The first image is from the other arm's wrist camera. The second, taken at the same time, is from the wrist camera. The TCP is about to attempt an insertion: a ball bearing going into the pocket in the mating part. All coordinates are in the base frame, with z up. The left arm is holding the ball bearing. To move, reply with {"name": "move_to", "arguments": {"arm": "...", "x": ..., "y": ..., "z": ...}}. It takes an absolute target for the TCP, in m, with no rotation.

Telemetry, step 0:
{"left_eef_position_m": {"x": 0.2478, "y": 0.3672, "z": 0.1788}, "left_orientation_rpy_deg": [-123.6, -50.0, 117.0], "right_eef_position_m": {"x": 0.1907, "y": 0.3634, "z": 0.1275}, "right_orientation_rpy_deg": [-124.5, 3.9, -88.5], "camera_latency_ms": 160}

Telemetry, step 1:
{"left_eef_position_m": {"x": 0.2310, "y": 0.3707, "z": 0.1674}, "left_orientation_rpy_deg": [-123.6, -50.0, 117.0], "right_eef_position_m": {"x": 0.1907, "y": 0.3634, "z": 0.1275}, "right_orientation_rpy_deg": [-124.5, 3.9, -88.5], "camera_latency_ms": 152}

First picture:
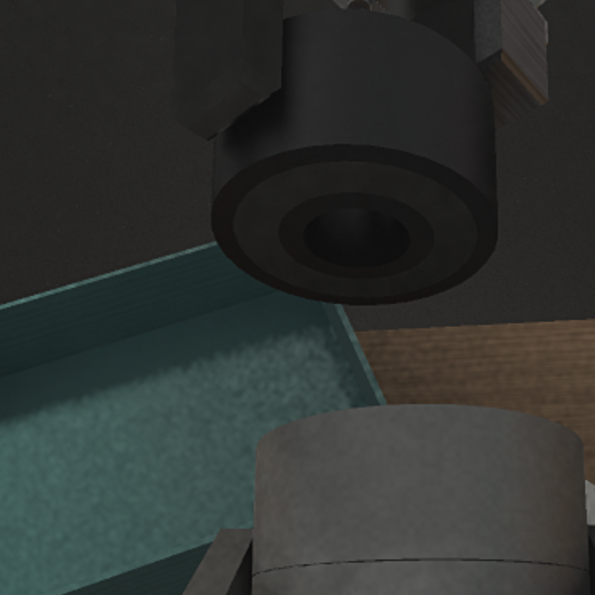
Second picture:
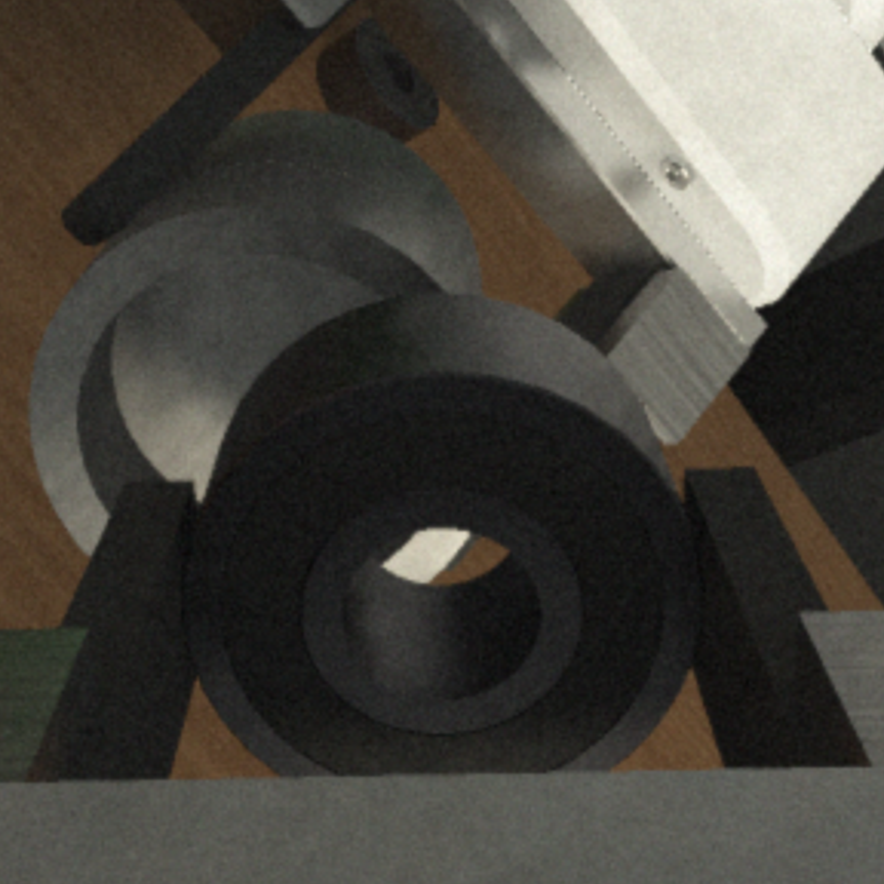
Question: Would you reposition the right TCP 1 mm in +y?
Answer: {"name": "move_to", "arguments": {"arm": "right", "x": 0.1907, "y": 0.3644, "z": 0.1275}}
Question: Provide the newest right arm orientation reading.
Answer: [-124.5, 3.9, -88.5]
